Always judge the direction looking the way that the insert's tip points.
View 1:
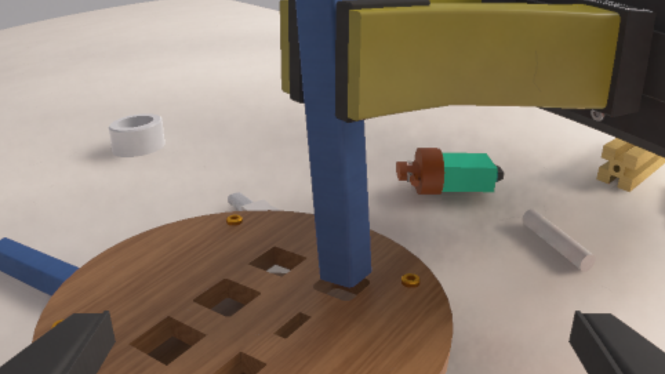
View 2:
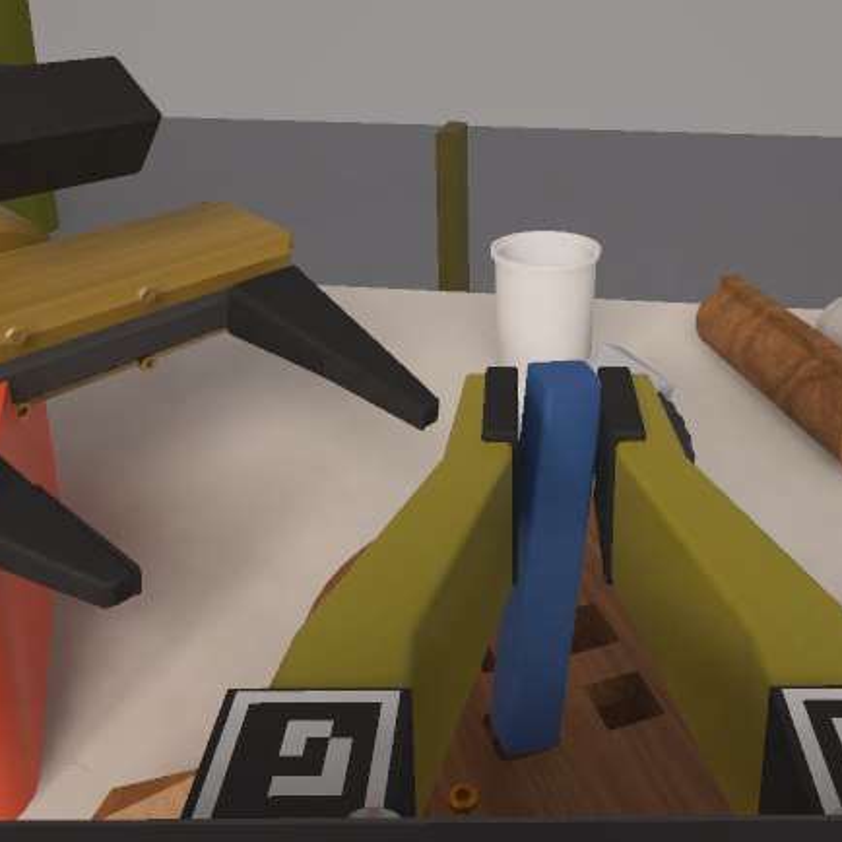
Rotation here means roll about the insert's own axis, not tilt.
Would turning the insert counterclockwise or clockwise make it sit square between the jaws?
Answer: Clockwise
